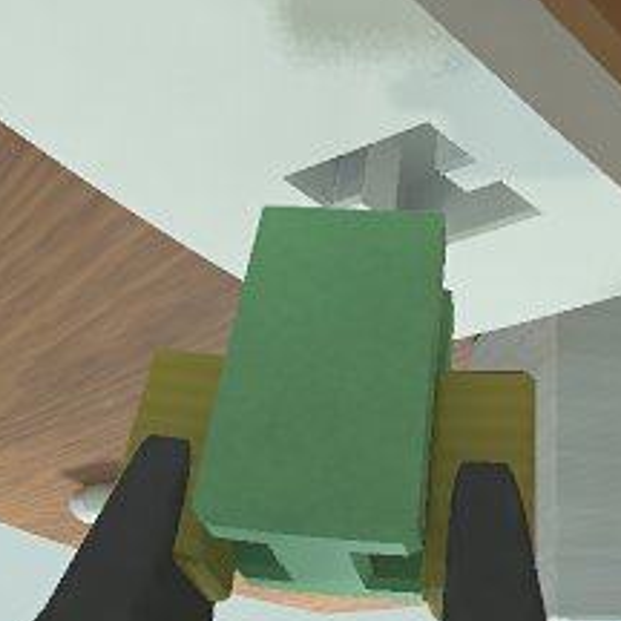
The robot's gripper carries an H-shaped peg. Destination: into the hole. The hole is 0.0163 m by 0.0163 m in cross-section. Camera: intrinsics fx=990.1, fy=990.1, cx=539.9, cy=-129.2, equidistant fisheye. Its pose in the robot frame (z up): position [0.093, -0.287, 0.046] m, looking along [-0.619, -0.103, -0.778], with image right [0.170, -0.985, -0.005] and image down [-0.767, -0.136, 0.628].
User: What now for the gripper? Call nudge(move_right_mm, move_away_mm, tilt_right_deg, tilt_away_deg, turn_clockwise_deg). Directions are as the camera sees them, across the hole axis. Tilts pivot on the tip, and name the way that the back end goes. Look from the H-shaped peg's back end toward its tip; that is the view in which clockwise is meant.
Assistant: nudge(3.6, 4.4, 1, 8, -34)
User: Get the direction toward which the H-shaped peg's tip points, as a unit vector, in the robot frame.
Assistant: [-0.14, -0.02, -0.99]
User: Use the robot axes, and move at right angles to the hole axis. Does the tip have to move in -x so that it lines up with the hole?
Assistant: yes
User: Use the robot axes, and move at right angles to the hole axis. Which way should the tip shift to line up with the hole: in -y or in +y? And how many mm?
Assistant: -y, 3.6 mm
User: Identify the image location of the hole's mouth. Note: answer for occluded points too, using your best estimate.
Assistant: (413, 197)
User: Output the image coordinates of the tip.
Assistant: (364, 257)
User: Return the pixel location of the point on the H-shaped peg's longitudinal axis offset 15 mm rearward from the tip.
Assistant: (340, 413)
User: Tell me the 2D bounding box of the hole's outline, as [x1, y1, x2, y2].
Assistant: [298, 132, 525, 251]
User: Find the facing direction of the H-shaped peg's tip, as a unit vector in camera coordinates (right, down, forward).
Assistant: [0.00, -0.51, 0.86]
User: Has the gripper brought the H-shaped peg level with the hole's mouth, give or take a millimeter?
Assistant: no
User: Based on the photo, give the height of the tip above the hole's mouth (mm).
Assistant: 9.2 mm
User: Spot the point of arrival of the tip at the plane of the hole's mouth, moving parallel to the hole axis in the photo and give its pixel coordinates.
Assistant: (376, 166)
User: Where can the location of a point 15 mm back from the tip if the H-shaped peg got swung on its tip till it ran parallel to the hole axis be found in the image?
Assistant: (344, 424)
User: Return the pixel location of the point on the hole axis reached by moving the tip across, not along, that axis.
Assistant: (404, 285)
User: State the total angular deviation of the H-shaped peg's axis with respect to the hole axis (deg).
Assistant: 8°
